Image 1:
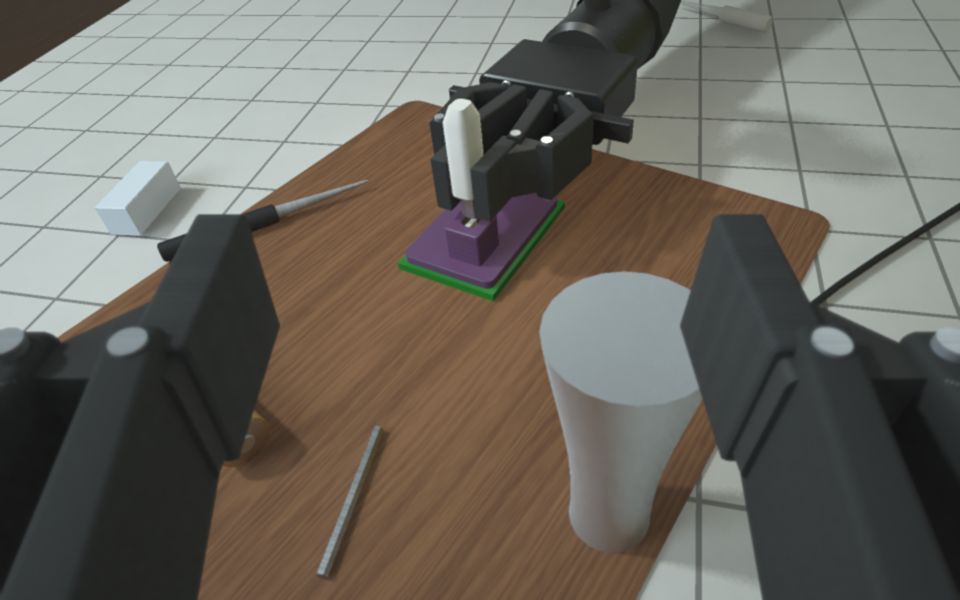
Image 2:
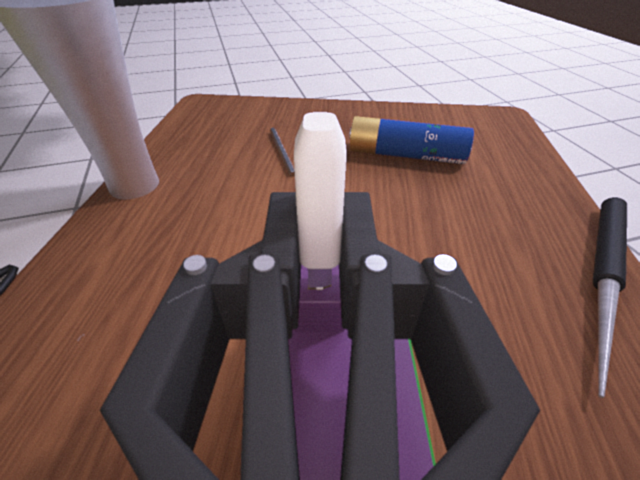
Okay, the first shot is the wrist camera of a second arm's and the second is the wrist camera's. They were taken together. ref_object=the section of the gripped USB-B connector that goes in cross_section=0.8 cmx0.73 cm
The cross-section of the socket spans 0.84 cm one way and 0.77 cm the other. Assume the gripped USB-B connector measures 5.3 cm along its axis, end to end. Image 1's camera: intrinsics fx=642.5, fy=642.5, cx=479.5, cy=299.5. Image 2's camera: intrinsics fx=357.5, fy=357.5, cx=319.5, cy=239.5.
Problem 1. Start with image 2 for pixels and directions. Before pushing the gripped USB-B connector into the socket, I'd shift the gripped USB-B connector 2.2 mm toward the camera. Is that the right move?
No. That move goes the wrong way. Shift the gripped USB-B connector 2.2 mm away from the camera. Then push it straight in.
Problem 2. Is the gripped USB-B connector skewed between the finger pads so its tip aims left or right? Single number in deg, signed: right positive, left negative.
0
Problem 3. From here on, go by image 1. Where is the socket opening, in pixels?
[470, 221]
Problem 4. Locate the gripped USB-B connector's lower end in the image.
[472, 212]
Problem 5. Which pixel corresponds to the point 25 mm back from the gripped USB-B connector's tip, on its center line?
[466, 165]
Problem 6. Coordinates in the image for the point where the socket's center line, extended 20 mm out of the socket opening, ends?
[466, 184]
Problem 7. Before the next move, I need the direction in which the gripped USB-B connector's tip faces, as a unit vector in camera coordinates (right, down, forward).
[0.08, 0.71, 0.70]
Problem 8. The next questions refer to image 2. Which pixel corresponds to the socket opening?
[319, 279]
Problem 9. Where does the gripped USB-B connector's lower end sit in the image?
[320, 278]
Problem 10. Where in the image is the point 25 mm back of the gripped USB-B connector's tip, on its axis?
[320, 218]
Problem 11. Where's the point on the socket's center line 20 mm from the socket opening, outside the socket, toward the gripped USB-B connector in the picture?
[319, 235]
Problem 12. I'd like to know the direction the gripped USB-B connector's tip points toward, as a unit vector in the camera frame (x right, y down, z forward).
[0.00, 0.72, 0.69]
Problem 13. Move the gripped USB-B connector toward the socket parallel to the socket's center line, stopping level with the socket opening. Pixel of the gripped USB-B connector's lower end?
[320, 284]
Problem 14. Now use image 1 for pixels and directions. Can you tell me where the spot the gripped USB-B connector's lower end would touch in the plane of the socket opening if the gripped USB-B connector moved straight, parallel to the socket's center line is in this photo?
[472, 218]
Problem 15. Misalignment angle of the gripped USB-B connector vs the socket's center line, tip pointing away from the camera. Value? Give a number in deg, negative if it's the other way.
0
